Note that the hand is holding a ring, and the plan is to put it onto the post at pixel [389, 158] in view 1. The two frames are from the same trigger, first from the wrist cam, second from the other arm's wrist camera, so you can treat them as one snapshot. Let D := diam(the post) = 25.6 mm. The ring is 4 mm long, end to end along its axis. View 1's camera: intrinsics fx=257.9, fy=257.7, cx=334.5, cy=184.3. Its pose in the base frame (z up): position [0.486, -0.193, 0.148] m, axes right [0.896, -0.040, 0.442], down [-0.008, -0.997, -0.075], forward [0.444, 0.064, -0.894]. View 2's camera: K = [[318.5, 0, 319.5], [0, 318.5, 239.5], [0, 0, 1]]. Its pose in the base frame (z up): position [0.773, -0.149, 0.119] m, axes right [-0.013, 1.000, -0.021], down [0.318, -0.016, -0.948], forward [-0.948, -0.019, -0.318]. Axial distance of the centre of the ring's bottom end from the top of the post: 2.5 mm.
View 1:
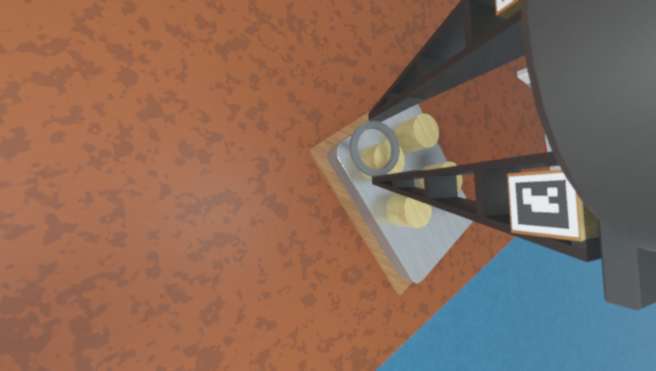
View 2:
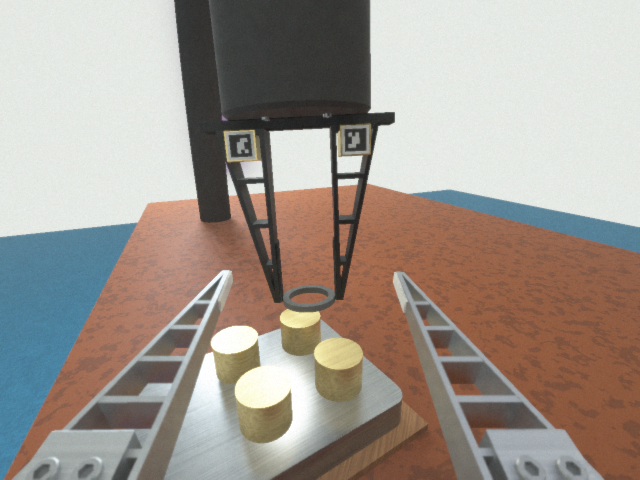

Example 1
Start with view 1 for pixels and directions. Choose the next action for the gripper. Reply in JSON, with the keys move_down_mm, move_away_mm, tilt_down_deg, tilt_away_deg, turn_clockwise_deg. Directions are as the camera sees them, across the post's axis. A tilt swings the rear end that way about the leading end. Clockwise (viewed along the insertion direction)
{"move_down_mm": 9.1, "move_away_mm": 13.0, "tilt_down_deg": 0, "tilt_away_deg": 5, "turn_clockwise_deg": 0}
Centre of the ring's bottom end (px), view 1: (373, 149)
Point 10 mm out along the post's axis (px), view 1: (399, 156)
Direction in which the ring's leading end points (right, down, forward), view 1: [-0.37, 0.05, 0.93]
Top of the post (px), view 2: (300, 316)
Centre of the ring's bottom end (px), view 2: (309, 300)
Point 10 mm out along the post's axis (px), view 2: (299, 302)
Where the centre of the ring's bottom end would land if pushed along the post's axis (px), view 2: (309, 304)
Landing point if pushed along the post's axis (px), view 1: (371, 150)
